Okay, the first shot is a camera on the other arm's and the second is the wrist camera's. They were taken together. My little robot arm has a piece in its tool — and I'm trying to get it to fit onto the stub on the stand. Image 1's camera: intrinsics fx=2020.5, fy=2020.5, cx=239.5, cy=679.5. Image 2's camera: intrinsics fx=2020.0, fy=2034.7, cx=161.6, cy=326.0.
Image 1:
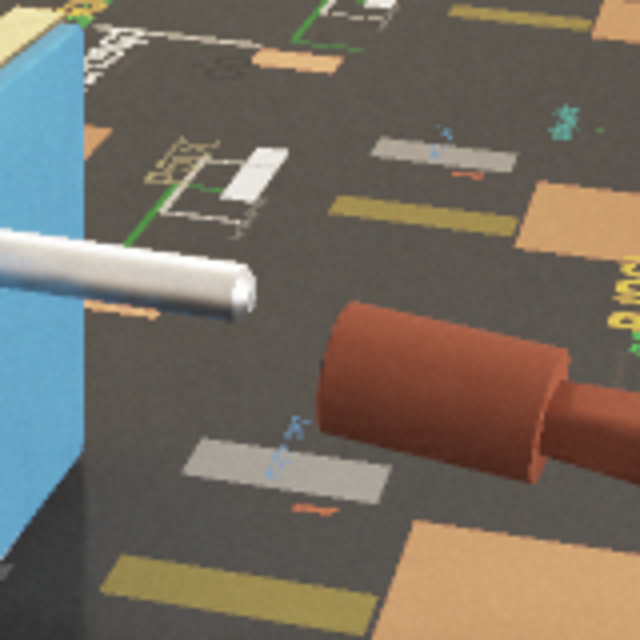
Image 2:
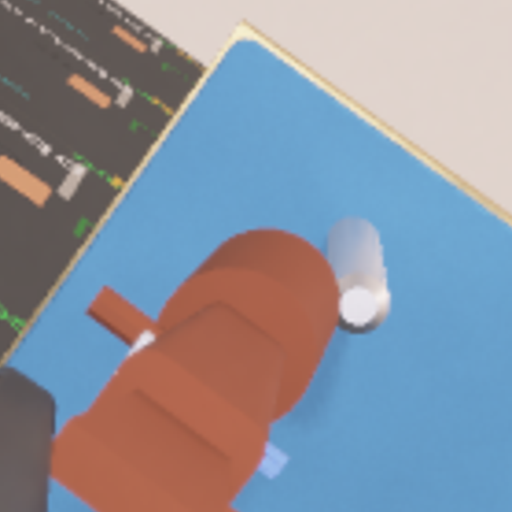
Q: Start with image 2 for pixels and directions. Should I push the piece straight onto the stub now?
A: No. Swing the piece's back end 6° to the right, pivoting on its leading end. Shift the piece 1.0 cm to the right and 0.3 cm toward the bottom of the picture. Then push it straight on.
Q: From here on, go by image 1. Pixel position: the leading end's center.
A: (337, 367)
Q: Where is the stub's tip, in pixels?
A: (252, 295)
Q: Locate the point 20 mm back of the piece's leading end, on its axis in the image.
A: (510, 408)
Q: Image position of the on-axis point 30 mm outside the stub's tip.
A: (507, 332)
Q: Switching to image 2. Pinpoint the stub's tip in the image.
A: (358, 306)
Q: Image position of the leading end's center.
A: (267, 300)
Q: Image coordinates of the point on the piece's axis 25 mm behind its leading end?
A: (232, 351)
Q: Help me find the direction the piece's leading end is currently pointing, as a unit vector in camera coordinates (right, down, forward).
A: [0.18, -0.19, 0.97]
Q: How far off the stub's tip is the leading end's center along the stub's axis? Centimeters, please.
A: 1.3 cm
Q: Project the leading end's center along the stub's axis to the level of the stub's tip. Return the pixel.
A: (270, 276)
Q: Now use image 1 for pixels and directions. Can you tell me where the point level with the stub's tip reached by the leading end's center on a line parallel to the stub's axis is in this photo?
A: (229, 351)
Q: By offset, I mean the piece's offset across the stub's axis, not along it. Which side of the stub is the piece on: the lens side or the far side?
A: the lens side
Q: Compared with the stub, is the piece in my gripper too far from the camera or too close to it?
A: It's too close to the camera.
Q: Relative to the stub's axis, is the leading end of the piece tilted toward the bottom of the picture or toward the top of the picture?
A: Up
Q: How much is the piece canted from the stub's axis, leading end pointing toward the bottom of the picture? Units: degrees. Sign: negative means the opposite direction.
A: -4
